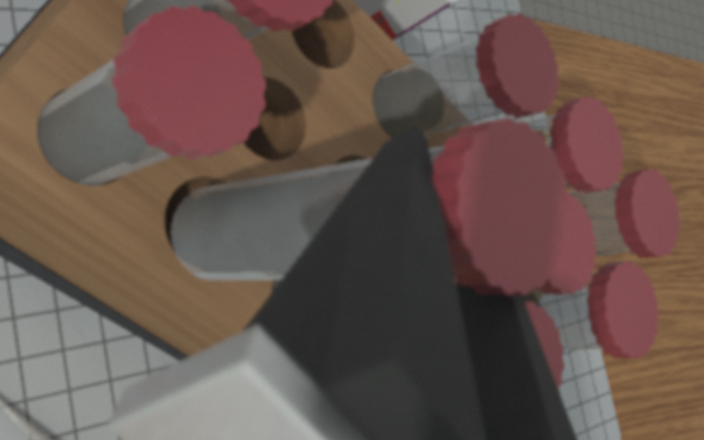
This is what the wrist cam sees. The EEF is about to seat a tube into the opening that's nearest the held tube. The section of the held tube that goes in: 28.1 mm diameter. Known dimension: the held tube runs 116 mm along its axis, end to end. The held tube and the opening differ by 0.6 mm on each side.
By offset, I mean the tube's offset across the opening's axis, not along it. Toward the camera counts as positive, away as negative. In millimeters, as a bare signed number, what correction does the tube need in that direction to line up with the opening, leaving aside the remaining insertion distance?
-5.6
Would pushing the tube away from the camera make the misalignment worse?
No
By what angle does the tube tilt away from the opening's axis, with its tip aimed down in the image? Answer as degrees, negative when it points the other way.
-4
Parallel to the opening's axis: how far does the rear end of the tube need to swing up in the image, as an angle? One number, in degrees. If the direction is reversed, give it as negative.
4
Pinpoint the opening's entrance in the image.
[208, 222]
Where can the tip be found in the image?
[213, 233]
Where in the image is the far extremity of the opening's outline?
[247, 213]
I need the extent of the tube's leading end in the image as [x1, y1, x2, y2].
[174, 191, 250, 275]
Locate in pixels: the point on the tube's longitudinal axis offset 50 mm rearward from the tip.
[314, 223]
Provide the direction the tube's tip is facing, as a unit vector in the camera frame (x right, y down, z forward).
[-0.71, 0.10, 0.70]
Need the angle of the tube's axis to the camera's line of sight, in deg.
30°
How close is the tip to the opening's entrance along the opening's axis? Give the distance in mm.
11.5 mm
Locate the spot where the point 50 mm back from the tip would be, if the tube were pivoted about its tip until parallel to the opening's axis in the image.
[311, 210]
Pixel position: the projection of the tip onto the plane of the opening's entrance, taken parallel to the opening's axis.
[194, 237]
